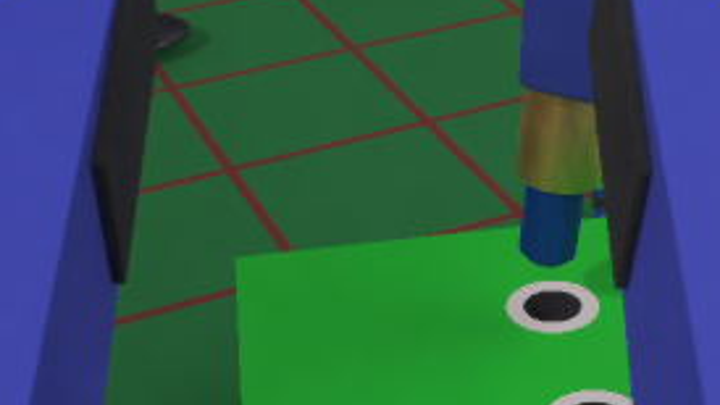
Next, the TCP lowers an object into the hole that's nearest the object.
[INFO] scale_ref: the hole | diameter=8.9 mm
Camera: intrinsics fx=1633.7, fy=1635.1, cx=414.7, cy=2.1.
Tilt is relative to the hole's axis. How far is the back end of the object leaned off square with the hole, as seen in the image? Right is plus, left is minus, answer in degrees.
8°
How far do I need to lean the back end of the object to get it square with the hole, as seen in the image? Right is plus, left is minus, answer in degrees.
-8°
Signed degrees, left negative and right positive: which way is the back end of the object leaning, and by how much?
+8°
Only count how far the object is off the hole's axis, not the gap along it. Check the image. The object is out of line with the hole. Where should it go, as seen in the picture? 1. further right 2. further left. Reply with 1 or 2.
1
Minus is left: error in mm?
-0.8 mm
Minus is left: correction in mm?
0.8 mm
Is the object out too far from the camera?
No
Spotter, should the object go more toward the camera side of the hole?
No
